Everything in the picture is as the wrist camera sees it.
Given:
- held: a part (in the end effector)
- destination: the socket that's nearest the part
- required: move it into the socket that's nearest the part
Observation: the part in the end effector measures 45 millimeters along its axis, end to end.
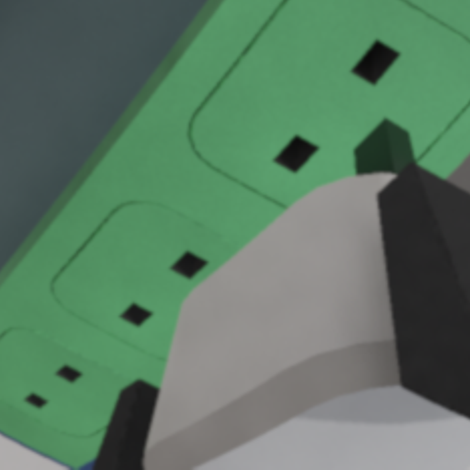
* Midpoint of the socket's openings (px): [334, 110]
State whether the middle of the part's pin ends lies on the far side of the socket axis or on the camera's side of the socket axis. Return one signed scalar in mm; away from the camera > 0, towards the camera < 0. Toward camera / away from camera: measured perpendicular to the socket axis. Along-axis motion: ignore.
0
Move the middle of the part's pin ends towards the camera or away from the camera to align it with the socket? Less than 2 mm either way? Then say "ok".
ok
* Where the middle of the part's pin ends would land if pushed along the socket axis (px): [326, 113]
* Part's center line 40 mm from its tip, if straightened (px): [330, 435]
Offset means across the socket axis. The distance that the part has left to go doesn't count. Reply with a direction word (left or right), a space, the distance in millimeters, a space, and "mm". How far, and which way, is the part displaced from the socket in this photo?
left 1 mm
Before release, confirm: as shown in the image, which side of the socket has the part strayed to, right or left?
Left
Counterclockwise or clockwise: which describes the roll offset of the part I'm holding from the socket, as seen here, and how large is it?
Clockwise, 3°.
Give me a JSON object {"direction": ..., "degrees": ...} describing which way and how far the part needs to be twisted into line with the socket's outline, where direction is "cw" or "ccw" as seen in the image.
{"direction": "ccw", "degrees": 3}
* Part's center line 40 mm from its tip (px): [330, 435]
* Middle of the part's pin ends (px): [327, 189]
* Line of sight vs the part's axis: 38 degrees
